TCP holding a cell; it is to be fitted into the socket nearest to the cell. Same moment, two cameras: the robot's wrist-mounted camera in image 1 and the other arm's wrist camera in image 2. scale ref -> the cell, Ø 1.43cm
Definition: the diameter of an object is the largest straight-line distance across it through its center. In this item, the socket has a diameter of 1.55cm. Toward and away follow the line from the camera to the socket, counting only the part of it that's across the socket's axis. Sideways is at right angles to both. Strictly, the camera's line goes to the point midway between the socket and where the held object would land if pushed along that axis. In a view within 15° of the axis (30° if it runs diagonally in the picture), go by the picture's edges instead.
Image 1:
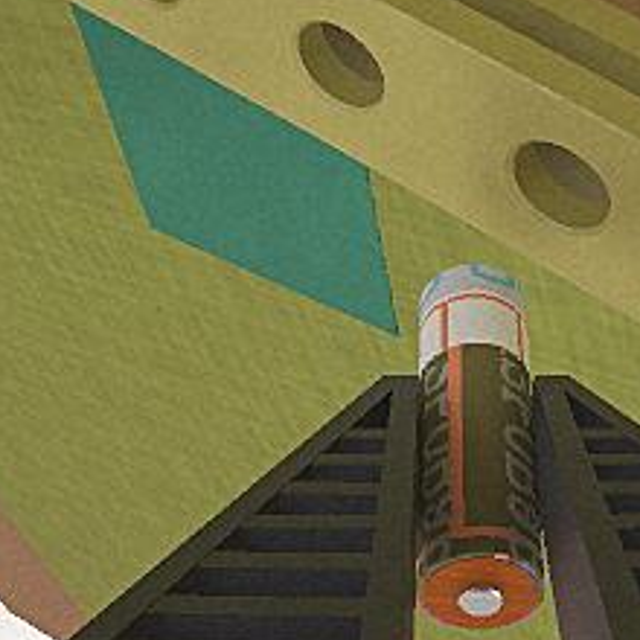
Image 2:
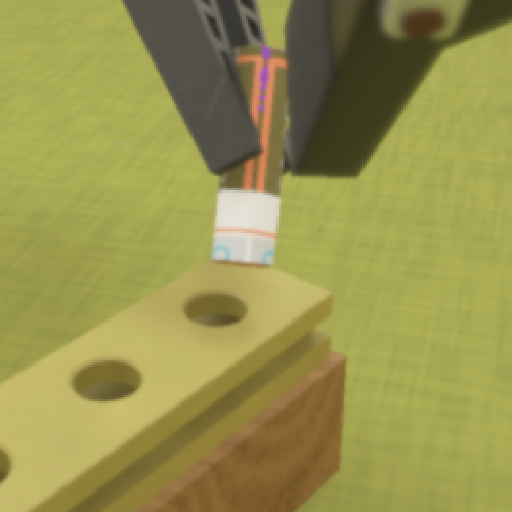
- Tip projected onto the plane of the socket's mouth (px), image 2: [242, 325]
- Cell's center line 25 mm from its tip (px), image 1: [476, 433]
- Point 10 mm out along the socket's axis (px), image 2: [215, 272]
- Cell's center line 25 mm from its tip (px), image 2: [252, 158]
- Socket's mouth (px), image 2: [216, 307]
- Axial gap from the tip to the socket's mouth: 1.67 cm
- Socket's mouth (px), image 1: [558, 189]
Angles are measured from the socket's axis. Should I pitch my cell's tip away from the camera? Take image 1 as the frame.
No.
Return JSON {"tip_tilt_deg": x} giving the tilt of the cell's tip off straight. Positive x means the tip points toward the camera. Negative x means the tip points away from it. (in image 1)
{"tip_tilt_deg": -26}
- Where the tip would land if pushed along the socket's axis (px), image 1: [533, 225]
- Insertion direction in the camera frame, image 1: [0.54, -0.69, 0.48]
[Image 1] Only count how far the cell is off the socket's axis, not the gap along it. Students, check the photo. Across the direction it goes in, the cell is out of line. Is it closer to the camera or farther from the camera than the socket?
Farther
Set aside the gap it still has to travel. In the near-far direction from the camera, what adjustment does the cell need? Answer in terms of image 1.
Move it nearer the camera.
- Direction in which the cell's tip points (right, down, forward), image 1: [0.00, -0.67, 0.74]
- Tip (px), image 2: [242, 264]
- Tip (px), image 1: [472, 302]
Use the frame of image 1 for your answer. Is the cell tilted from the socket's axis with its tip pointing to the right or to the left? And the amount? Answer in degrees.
24 deg left
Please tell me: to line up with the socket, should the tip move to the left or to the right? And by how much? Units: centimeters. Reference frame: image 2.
0.63 cm left
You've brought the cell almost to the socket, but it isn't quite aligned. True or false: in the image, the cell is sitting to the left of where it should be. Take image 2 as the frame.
False
